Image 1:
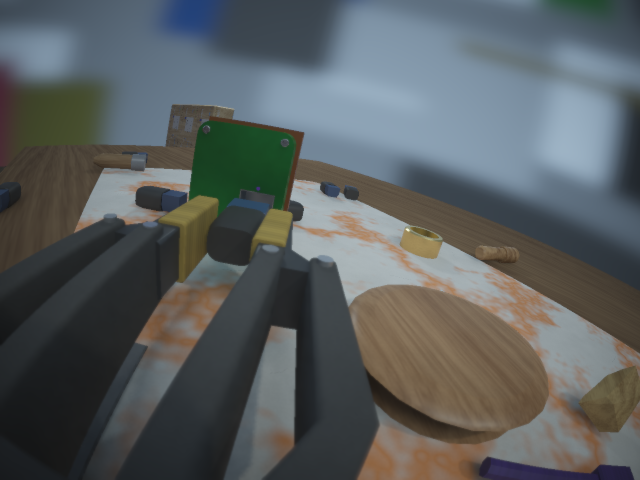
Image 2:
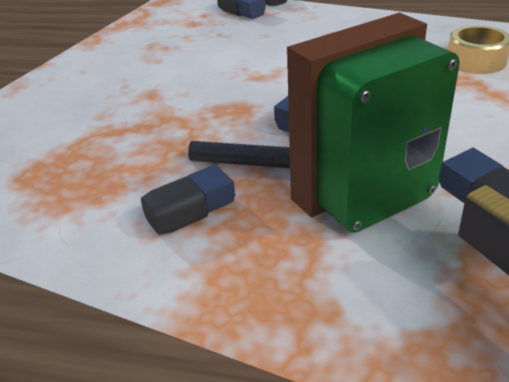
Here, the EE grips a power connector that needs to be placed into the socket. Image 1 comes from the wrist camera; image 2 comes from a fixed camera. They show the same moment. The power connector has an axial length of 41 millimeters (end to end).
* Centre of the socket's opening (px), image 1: (255, 206)
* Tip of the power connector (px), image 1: (250, 214)
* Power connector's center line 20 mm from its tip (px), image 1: (241, 227)
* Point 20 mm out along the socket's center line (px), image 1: (248, 215)
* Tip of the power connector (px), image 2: (454, 168)
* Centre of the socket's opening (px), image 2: (422, 149)
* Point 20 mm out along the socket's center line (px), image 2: (456, 171)
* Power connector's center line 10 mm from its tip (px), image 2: (472, 180)
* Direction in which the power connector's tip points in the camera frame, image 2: [-0.53, -0.53, 0.66]
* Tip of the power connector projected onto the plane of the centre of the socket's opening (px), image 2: (423, 148)
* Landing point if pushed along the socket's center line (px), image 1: (256, 206)
